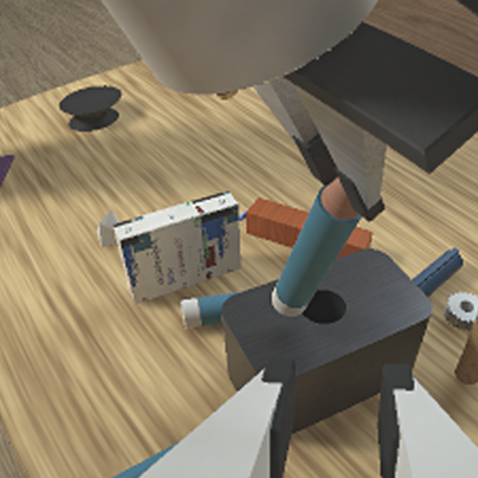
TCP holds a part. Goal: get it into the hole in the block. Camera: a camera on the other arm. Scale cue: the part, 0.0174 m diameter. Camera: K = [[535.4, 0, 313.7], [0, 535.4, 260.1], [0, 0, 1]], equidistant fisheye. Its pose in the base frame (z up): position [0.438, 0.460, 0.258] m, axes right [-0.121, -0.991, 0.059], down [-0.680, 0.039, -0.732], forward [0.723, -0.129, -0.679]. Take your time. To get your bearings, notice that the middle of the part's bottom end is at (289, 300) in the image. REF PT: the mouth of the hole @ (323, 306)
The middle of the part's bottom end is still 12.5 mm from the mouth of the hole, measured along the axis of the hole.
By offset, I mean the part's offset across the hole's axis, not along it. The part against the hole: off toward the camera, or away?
toward the camera

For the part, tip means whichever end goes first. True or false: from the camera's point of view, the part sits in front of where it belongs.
True

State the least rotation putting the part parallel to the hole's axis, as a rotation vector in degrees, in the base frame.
[-10, 19, 0]

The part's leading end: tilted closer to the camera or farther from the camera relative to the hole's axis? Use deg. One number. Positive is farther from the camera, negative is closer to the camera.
17.4

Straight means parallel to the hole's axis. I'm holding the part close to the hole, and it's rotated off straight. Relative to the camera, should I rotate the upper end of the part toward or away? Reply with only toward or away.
away

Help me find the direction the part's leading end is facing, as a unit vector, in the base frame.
[0.32, 0.16, -0.93]

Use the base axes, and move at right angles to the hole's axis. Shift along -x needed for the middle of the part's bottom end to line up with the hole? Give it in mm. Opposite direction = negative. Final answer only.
-6.5

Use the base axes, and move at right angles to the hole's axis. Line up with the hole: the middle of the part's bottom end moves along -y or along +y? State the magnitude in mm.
18.1 mm -y

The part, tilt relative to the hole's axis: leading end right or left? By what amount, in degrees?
12.4° left

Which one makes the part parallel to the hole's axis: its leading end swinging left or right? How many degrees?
12.4° right
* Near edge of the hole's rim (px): (322, 323)
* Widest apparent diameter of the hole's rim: 47 px
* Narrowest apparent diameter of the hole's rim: 34 px
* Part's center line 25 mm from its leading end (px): (301, 277)
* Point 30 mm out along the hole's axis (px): (327, 263)
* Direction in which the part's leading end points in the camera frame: [-0.26, 0.47, 0.85]
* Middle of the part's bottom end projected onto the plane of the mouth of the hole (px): (288, 317)
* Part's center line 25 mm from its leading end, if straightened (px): (290, 262)
